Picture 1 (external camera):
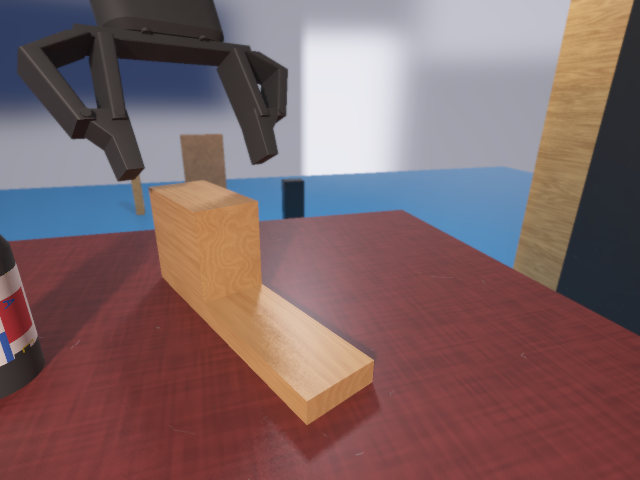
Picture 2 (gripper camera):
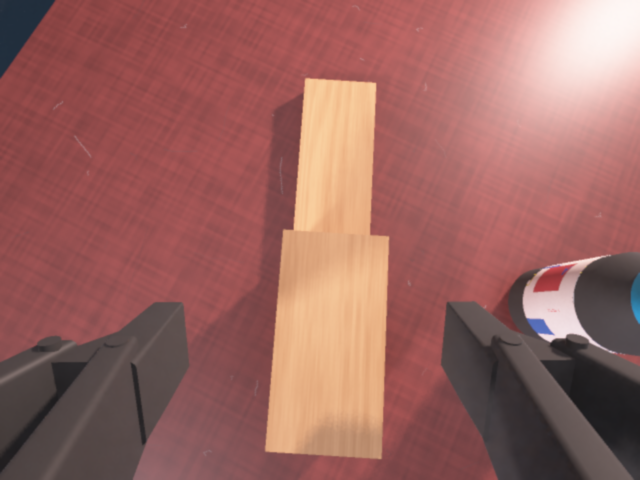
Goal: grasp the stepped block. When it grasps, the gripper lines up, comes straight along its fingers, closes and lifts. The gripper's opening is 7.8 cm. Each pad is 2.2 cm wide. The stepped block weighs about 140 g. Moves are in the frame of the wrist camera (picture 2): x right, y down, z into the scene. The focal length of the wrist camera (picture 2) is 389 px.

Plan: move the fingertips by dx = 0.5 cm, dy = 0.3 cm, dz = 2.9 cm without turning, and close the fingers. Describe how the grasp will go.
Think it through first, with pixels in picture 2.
Open fingertips: (227, 324) and (433, 323)
Their height above the table: 5.3 cm
Way in: clear.
The fingers overlap it by 1.9 cm from their tips.
Width at the pads: 3.9 cm
Once gripped, the pads press on it head-on.
Weight: about 140 g
Center of mass: (329, 295)
The pads can hold that.
Answer: It's held firmly, and lifts cleanly.
